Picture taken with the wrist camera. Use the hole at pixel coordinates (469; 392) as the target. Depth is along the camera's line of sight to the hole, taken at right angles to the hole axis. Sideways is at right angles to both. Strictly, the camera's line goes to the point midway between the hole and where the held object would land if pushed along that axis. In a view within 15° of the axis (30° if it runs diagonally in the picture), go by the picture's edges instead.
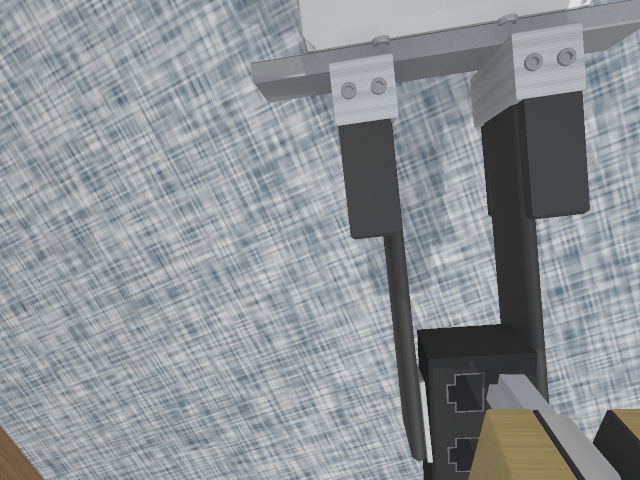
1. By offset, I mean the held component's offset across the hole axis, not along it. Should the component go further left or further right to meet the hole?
left

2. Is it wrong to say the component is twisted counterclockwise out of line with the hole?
Yes

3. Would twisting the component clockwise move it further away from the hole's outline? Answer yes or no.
Yes

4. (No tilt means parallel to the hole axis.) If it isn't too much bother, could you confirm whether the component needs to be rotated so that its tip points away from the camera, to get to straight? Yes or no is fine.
Yes
